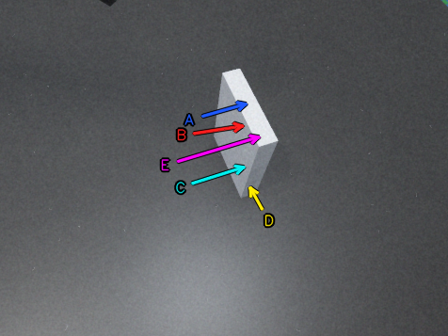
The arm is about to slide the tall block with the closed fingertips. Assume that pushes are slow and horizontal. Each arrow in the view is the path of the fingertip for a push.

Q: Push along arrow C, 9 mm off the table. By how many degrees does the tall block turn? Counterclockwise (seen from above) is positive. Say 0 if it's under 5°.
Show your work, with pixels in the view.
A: The push goes from (192, 183) to (243, 167).
In the view, it goes mostly right.
The center of mass is at (240, 138). Projected to the push's height, it's at (235, 158).
The push's line passes below the center of mass.
Pushing right, below the center of mass, turns it counterclockwise.
Answer: 23
